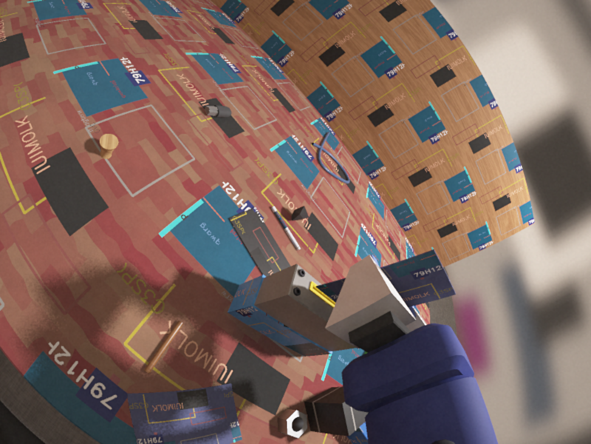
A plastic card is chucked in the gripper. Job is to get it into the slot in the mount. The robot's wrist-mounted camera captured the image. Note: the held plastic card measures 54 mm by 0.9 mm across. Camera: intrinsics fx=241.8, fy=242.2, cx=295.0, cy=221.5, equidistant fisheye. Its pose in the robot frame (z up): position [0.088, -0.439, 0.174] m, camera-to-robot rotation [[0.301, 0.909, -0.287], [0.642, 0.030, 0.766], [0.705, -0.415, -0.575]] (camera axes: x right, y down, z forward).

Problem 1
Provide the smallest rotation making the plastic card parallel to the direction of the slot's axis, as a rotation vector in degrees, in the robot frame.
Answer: [-2, -3, 0]
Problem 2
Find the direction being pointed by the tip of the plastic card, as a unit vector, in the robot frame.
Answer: [-0.06, 0.03, -1.00]
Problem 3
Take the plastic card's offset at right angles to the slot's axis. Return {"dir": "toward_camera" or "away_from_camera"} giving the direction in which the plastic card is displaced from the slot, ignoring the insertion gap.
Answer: {"dir": "toward_camera"}
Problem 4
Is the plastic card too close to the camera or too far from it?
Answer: Too close
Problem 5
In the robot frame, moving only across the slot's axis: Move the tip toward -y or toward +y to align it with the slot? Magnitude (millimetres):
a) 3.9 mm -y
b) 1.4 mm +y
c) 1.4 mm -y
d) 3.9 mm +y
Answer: d
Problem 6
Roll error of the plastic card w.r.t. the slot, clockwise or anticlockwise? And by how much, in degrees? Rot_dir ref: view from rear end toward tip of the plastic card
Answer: Anticlockwise, 1°
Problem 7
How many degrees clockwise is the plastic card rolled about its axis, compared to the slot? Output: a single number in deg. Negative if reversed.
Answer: -1
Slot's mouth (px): [335, 304]
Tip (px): [336, 303]
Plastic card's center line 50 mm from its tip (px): [396, 289]
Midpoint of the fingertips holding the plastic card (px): [384, 287]
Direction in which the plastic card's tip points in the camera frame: [-0.70, 0.36, 0.61]
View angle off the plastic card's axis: 55°
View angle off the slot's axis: 56°
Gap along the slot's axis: 4.1 mm
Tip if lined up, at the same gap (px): [339, 303]
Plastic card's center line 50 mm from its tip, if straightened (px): [395, 285]
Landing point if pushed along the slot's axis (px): [332, 304]
